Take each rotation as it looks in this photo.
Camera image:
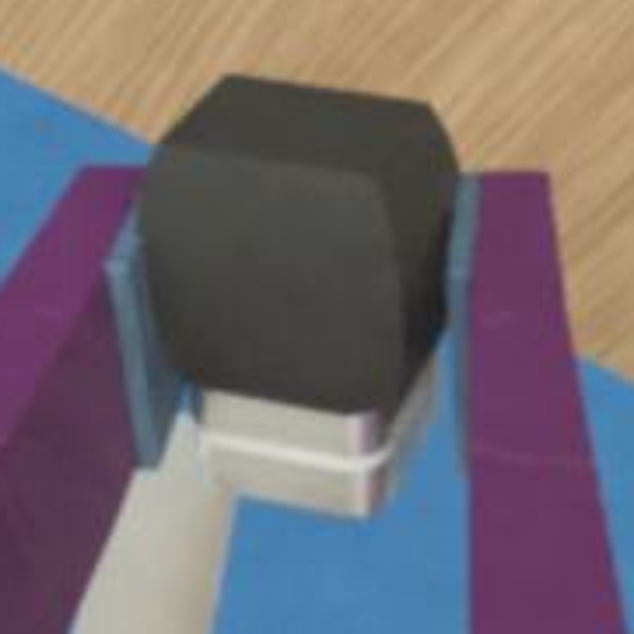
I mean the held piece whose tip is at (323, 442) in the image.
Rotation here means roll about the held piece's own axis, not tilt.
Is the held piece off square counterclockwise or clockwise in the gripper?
Clockwise
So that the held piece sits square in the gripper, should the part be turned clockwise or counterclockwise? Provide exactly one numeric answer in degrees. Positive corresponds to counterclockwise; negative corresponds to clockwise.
15
